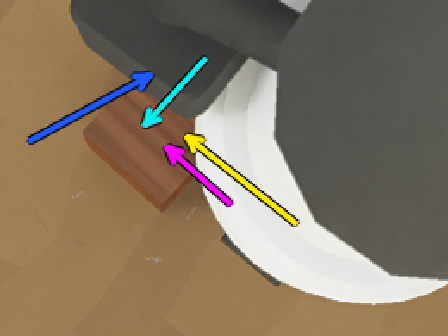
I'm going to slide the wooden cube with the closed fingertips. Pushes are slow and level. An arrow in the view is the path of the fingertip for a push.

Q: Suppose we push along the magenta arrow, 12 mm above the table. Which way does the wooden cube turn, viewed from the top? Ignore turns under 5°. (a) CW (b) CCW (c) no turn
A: c
